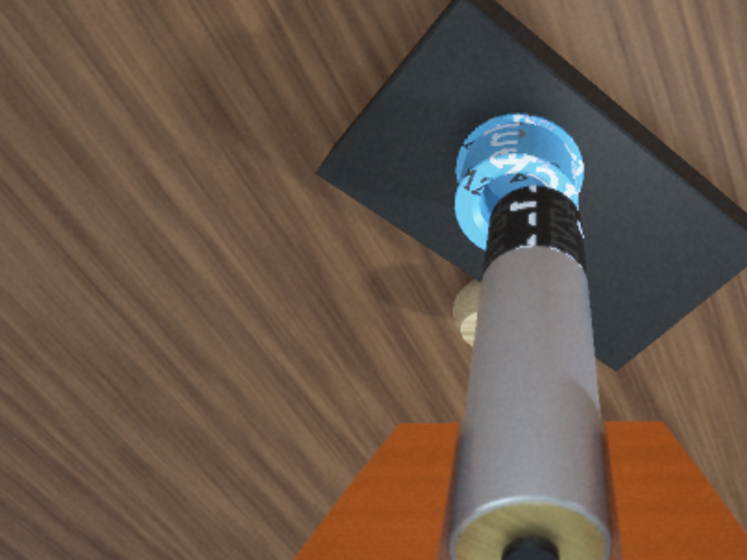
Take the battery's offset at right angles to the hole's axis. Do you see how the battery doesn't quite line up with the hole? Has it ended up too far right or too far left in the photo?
It's ended up too far right.
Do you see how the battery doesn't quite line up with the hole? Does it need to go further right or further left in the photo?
It needs to go further left.
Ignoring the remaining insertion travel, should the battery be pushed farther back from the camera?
Yes.
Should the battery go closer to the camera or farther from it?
Farther
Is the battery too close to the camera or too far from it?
Too close
